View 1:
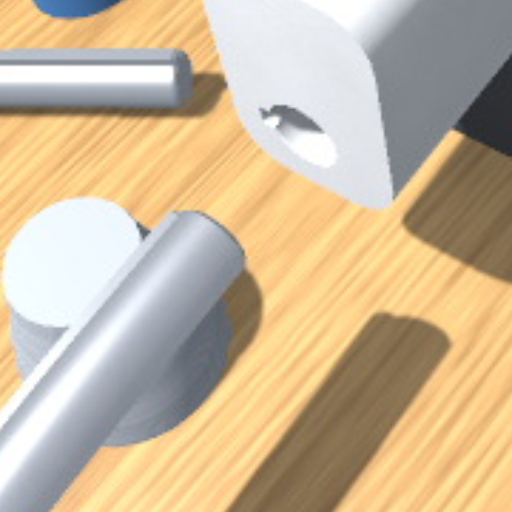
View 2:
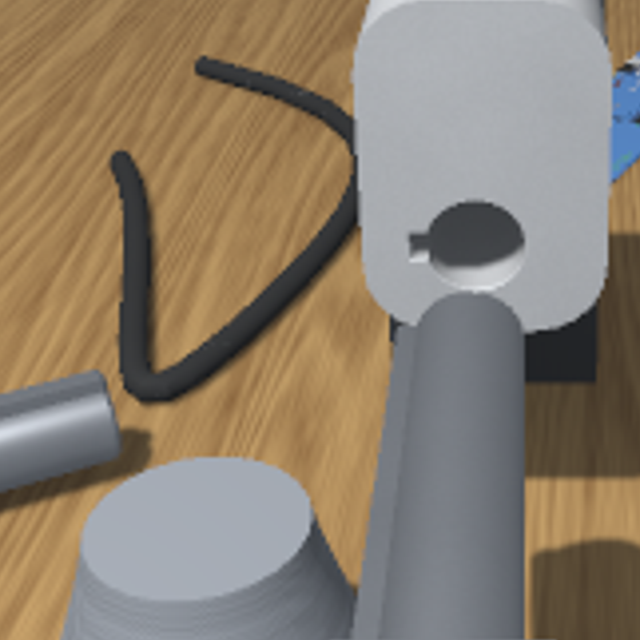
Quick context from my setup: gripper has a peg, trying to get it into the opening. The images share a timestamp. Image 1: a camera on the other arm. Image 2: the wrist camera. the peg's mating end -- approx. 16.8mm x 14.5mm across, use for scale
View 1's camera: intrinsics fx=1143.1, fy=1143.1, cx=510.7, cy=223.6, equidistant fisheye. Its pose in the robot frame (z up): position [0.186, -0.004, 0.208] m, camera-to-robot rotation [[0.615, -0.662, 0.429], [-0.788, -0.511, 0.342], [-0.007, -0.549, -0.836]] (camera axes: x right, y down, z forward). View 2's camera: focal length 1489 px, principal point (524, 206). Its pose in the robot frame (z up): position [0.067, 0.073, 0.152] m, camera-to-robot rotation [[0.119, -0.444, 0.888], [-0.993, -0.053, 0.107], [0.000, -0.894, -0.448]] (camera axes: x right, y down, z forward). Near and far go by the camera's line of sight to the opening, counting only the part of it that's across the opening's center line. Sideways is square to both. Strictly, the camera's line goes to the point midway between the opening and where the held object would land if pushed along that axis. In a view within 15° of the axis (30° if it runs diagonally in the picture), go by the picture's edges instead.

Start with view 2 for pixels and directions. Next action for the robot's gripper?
It's lined up and straight, so push it straight in.
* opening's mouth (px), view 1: (302, 135)
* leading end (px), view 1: (216, 235)
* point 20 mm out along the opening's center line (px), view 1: (234, 214)
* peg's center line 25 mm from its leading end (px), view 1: (125, 345)
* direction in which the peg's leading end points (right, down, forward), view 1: [0.52, -0.72, 0.47]
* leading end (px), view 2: (470, 334)
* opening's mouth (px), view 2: (475, 246)
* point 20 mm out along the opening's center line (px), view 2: (471, 315)
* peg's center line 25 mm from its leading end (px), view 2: (463, 445)
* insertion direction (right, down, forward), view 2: [0.00, -0.45, 0.89]
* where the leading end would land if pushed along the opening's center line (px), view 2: (475, 246)
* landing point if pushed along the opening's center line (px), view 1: (302, 135)
